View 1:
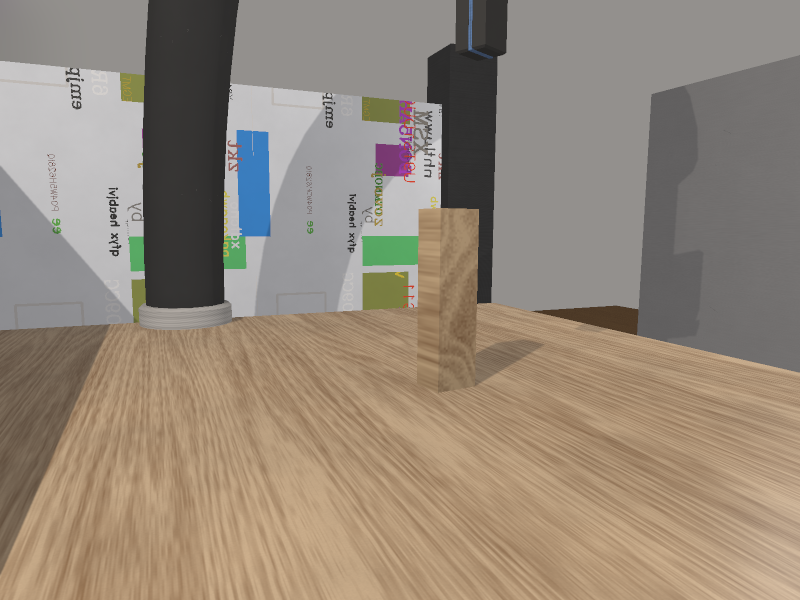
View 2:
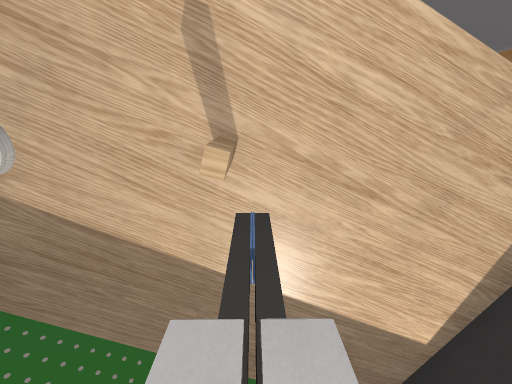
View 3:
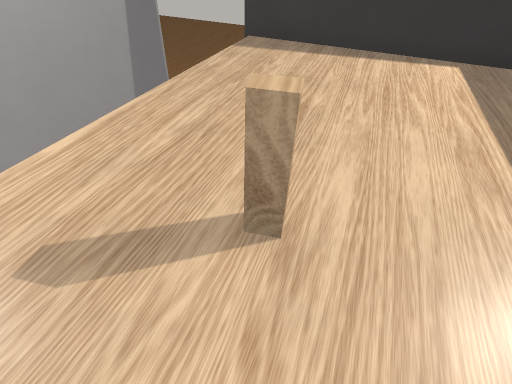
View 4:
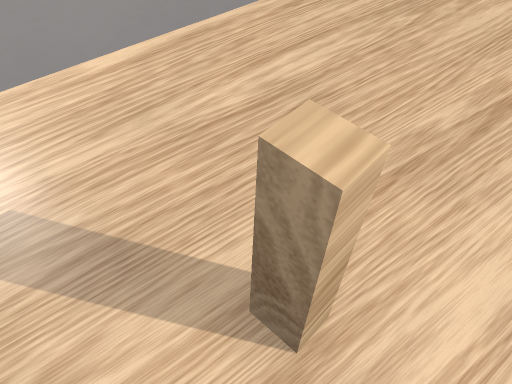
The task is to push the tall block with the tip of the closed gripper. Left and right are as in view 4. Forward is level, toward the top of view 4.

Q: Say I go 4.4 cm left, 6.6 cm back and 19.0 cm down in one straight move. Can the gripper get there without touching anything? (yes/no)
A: no
